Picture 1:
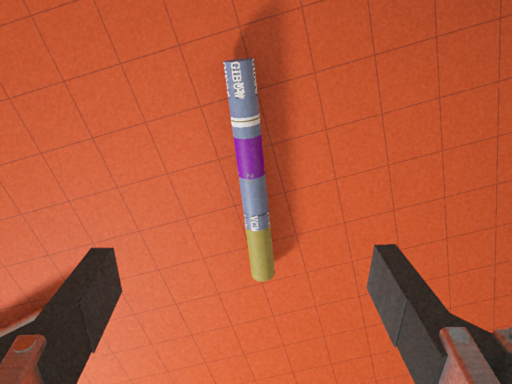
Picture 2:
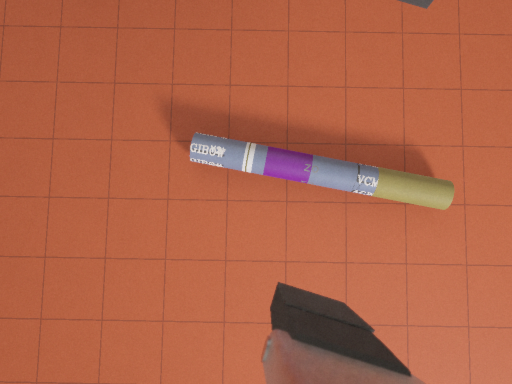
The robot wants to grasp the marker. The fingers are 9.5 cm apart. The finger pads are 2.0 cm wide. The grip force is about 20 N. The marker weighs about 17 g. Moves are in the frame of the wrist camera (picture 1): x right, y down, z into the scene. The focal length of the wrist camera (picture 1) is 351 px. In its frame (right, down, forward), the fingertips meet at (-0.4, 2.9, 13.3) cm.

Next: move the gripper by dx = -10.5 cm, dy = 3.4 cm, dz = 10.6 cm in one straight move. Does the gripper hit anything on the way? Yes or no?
No

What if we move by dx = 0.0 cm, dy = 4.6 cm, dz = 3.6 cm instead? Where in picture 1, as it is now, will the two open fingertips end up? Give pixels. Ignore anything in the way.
(147, 349) and (346, 345)

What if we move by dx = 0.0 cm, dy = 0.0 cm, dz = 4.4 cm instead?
(153, 250) and (341, 248)
